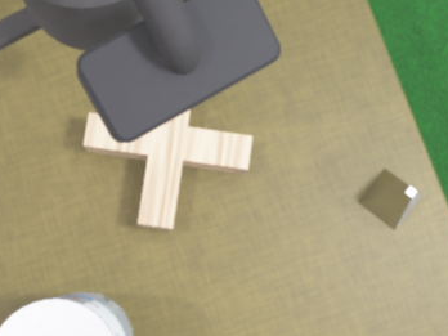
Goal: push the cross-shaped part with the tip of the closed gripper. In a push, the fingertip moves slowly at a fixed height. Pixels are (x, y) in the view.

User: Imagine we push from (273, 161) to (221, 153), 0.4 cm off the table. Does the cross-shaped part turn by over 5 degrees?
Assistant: No.
